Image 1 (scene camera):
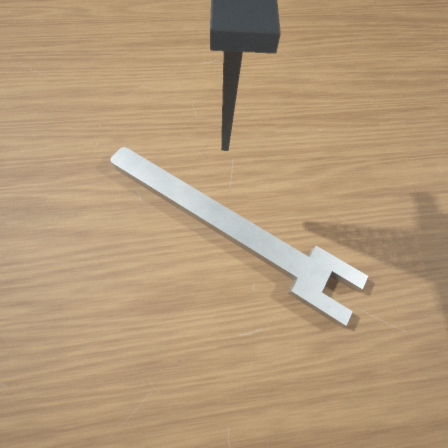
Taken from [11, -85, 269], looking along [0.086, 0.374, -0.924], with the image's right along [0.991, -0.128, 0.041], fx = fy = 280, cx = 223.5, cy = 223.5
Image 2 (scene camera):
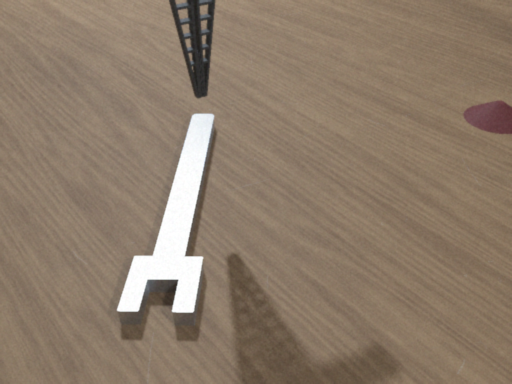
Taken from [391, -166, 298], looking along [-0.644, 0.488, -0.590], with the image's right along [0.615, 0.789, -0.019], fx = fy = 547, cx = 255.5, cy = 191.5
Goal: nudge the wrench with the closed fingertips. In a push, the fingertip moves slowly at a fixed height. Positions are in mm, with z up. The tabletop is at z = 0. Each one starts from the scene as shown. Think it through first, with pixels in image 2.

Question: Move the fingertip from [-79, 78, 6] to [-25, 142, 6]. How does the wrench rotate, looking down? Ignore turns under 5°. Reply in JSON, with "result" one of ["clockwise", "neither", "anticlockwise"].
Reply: Center of mass: [183, 204]
Path: [172, 128] to [249, 128]
Looking along the push, its line passes 138 mm left of the center of mass.
Pushing on the left turns it clockwise.
Answer: {"result": "clockwise"}

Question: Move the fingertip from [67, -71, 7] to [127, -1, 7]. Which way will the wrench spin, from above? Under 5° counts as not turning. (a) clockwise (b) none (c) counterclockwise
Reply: Center of mass: [183, 204]
Path: [103, 259] to [222, 261]
Looking along the push, its line passes 71 mm right of the center of mass.
Pushing on the right turns it counterclockwise.
Answer: c
